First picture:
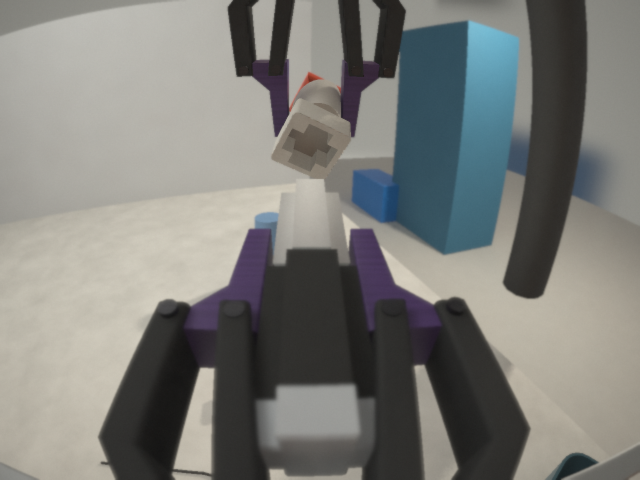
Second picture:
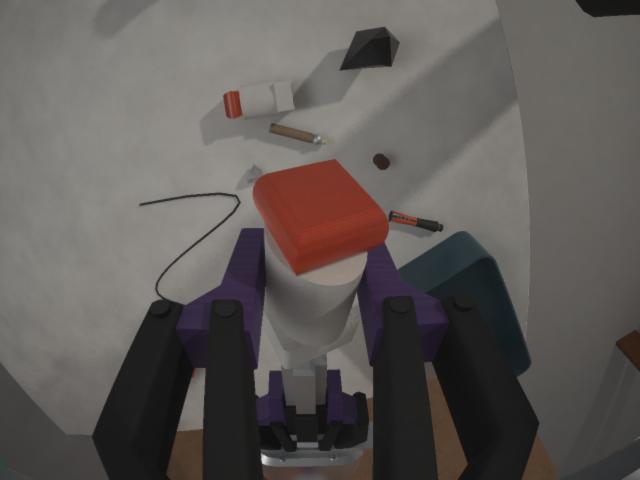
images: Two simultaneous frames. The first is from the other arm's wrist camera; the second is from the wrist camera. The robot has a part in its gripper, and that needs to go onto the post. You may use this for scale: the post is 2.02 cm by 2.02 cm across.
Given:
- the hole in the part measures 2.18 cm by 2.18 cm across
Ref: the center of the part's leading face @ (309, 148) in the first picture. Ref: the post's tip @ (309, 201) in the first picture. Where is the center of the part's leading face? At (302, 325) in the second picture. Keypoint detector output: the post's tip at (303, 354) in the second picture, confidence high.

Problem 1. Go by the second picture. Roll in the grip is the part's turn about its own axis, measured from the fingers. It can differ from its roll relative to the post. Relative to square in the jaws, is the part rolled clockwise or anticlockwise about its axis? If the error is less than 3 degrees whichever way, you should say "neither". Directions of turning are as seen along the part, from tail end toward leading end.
Anticlockwise
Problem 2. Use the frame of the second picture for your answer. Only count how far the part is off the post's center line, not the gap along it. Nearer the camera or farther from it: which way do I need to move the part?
Farther from it.
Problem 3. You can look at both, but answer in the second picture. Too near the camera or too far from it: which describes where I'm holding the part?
Too near the camera.
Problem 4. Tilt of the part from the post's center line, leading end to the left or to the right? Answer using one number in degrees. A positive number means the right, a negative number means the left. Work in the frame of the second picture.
-5
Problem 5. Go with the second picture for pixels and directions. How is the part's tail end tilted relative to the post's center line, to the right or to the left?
Right
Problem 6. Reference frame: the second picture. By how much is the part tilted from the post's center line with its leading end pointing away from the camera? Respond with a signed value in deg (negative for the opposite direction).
+11
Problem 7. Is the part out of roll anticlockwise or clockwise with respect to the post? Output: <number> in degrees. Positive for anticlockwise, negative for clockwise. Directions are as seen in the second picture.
+26
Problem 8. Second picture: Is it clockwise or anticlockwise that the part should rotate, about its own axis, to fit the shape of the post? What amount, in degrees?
26 degrees clockwise
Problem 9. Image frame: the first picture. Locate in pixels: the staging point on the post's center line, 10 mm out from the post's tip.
(309, 188)
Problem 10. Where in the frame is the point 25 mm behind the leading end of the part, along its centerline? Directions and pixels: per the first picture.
(313, 122)
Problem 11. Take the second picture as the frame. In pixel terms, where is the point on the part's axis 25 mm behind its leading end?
(308, 284)
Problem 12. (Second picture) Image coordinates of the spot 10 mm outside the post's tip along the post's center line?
(303, 340)
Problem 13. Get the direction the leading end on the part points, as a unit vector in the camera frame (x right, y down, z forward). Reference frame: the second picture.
[-0.11, 0.69, 0.72]
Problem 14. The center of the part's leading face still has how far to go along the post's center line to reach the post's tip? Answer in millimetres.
30.8 mm
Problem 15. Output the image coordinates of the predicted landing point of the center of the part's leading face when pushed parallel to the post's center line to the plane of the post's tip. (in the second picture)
(304, 370)
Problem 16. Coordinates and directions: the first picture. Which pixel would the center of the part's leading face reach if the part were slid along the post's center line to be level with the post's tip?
(310, 179)
